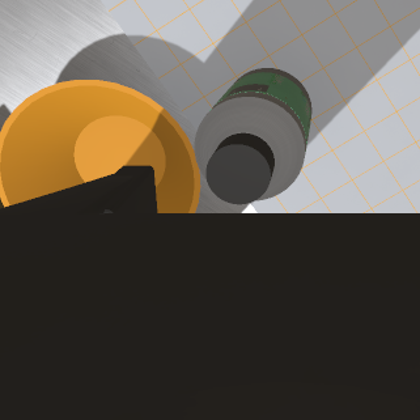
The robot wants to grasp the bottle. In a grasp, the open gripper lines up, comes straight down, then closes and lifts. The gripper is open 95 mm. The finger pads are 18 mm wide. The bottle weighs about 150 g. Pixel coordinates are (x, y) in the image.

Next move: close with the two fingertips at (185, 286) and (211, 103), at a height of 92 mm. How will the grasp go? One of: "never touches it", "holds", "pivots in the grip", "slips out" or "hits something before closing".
slips out
